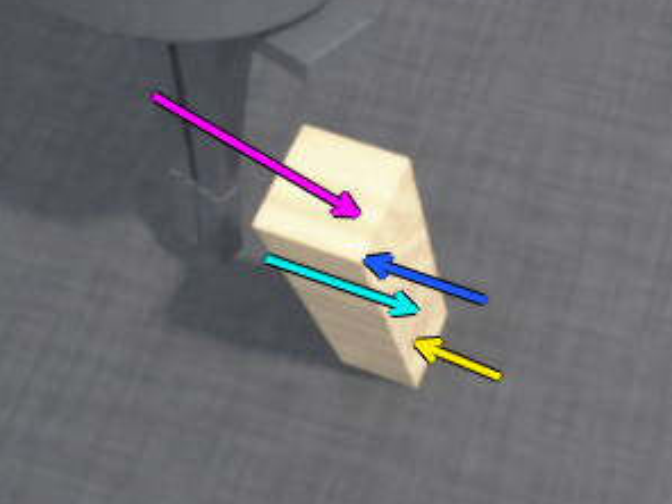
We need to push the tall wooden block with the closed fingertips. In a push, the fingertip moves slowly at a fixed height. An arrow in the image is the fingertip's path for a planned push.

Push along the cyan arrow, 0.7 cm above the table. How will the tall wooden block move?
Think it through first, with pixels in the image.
The push goes from (268, 259) to (413, 309).
In the image, it goes mostly right.
The center of mass is at (369, 279). Projected to the push's height, it's at (392, 331).
The push's line passes above the center of mass.
Pushing right, above the center of mass, turns it clockwise.
Answer: It slides, and turns clockwise by about 60° (seen from above).
